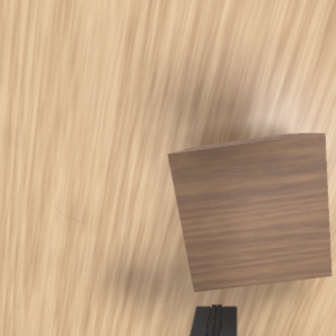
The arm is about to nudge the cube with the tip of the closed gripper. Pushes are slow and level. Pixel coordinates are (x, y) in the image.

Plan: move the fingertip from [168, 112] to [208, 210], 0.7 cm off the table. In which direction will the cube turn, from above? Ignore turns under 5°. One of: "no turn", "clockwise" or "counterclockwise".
counterclockwise
